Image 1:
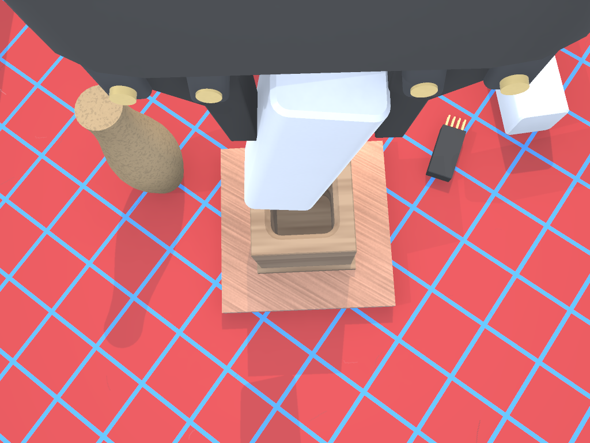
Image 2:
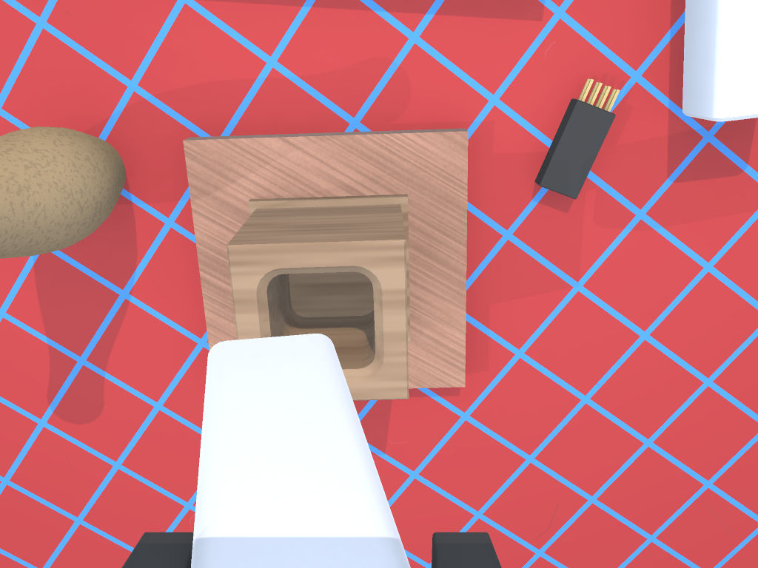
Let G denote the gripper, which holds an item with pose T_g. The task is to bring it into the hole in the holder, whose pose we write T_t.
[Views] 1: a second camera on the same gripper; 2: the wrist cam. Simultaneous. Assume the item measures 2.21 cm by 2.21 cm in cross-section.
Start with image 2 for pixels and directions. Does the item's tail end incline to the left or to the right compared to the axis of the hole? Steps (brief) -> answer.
Tip at (274, 390)
30 mm back along its center line: (286, 492)
If it were straight, that would be at (241, 494)
The difference has a component of 43.2 px to the right
At about 7.23 px/mm, that's 43.2 / 7.23 = 6.0 mm
Its tail end leans asin(6.0 / 30) = 12° that way, so its tip points to the left
Answer: right

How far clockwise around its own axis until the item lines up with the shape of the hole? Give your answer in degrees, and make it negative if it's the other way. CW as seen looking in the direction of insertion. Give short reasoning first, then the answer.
Across its tip, its midline runs from (217, 396) to (329, 385)
Matched to the hole, that would run from (217, 397) to (329, 383)
So it's rolled about 2° clockwise
Answer: -2

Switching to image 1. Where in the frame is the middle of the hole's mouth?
(301, 202)

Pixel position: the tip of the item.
(279, 176)

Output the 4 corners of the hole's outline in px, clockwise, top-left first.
(268, 173), (331, 170), (335, 232), (270, 235)

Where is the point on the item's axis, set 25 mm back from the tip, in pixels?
(291, 149)

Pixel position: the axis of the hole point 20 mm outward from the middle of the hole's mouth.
(299, 187)

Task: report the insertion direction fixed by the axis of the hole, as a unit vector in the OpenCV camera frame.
[0.05, 0.21, 0.98]

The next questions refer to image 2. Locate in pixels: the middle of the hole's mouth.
(321, 325)

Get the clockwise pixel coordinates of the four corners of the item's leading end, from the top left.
(212, 344), (327, 335), (330, 432), (221, 444)

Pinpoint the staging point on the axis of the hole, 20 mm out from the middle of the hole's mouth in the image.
(313, 364)

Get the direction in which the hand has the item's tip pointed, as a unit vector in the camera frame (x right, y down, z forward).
[-0.20, -0.32, 0.92]

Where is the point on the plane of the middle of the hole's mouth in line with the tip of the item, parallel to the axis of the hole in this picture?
(294, 324)

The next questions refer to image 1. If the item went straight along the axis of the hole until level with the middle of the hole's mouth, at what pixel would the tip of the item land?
(285, 201)

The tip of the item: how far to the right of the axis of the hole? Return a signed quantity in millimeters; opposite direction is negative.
-6.0
